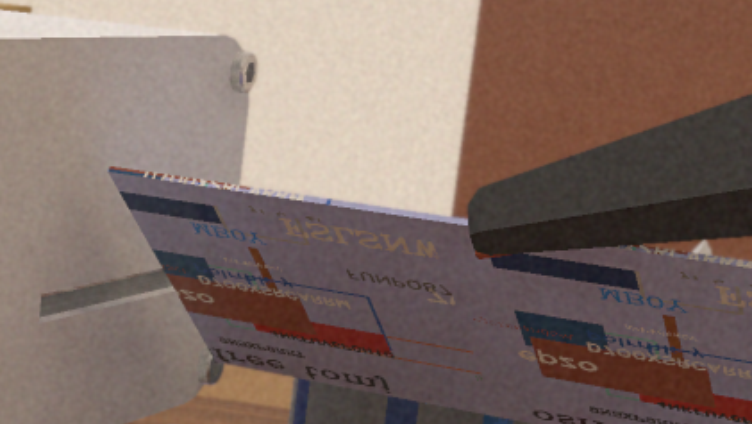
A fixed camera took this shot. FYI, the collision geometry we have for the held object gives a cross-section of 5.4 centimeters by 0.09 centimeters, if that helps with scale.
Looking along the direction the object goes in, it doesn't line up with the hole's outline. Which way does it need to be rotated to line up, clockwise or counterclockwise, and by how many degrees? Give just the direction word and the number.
counterclockwise 36
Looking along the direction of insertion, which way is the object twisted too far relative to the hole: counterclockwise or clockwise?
clockwise
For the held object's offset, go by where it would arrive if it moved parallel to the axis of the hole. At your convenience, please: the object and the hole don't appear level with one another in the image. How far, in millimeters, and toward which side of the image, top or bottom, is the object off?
Toward the top, 3.2 mm
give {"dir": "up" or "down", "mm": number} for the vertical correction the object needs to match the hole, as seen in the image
{"dir": "down", "mm": 3.2}
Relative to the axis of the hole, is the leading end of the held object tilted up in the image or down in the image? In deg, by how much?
0 degrees
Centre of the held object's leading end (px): [165, 270]
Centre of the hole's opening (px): [134, 287]
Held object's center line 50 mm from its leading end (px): [506, 329]
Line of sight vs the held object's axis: 66 degrees
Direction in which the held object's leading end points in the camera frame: [-0.84, -0.18, 0.51]
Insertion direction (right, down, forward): [-0.84, -0.18, 0.51]
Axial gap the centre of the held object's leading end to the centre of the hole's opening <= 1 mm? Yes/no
No
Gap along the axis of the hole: 4.3 mm
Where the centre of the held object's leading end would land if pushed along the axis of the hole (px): [138, 265]
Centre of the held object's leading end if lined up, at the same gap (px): [161, 292]
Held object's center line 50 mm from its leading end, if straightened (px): [506, 329]
